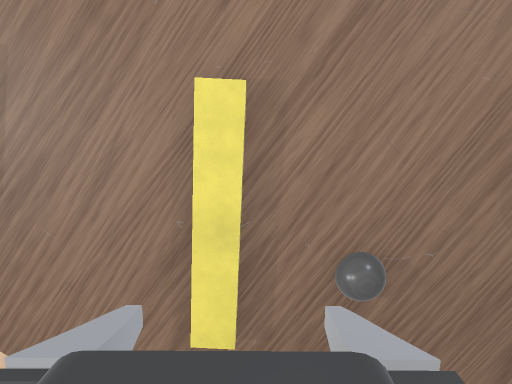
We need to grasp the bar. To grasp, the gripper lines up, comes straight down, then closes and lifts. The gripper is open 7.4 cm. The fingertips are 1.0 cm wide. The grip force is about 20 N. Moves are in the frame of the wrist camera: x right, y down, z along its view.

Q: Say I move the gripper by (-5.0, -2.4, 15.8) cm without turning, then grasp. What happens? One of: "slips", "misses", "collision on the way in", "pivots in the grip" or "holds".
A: collision on the way in

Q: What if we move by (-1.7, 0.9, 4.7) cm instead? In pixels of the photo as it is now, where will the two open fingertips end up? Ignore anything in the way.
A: (139, 301) and (276, 301)

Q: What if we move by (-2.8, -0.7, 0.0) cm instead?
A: (73, 297) and (255, 298)
